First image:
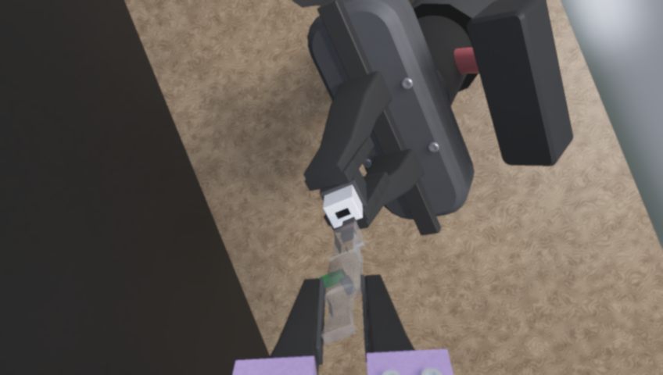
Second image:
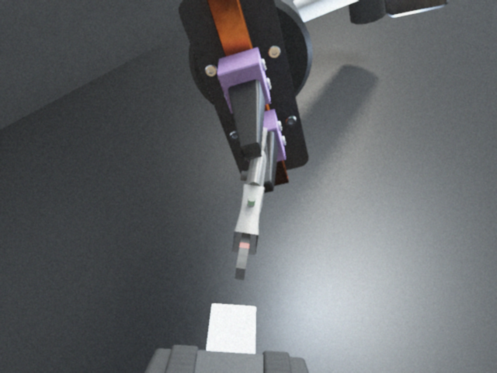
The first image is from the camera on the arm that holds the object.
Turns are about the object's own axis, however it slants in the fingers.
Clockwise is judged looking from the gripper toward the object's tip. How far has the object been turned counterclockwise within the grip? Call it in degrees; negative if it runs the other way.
21
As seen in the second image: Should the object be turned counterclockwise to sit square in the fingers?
yes
